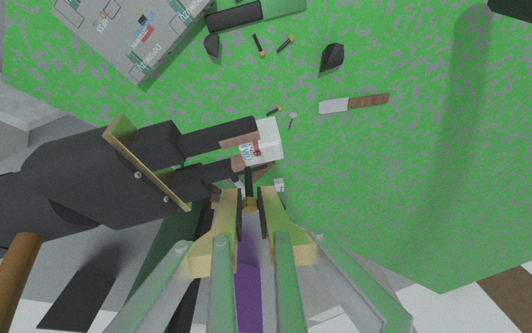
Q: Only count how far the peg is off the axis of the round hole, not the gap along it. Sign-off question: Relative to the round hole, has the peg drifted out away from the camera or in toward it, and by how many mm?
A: Out away from the camera, 2.5 mm
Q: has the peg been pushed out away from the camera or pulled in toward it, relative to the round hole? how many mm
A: pushed out away from the camera, 2.5 mm
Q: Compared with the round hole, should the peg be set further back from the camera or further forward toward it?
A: Further forward
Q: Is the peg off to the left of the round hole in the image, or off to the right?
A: It's off to the left.
